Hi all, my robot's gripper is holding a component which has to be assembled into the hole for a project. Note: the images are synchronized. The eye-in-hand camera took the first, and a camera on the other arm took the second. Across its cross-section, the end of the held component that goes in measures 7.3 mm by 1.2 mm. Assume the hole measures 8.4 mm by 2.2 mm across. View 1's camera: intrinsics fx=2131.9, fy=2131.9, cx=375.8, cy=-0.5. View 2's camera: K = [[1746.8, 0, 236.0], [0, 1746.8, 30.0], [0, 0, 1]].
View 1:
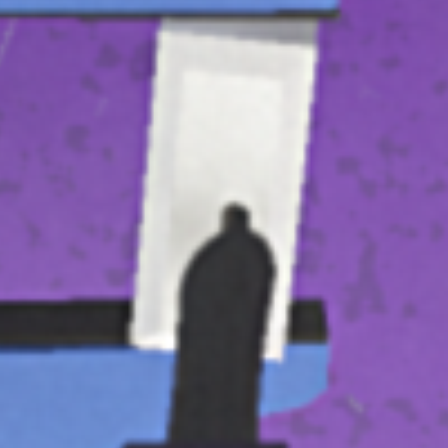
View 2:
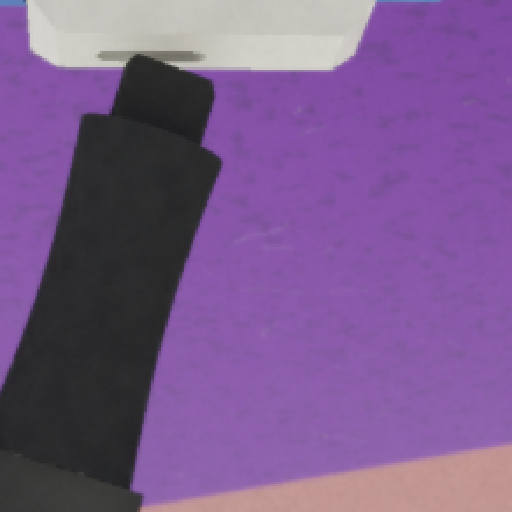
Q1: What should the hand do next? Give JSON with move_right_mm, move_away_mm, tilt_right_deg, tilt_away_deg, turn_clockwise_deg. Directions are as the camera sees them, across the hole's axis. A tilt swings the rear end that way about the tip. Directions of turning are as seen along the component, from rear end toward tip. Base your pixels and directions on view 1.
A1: {"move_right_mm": 0.1, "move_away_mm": 1.7, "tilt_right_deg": -1, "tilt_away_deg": -16, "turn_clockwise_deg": -13}
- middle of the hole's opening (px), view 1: (231, 254)
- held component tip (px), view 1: (231, 237)
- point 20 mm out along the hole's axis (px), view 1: (216, 366)
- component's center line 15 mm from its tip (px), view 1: (218, 369)
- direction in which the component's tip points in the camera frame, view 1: [0.00, -0.51, 0.86]
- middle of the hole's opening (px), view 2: (151, 56)
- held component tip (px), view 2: (174, 68)
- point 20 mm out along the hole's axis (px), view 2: (150, 317)
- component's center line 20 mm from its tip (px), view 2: (98, 321)
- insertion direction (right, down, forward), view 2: [-0.02, -0.93, 0.36]
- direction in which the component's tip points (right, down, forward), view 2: [0.26, -0.90, 0.36]
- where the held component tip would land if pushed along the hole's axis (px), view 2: (174, 56)
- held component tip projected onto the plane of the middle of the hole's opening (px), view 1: (232, 232)
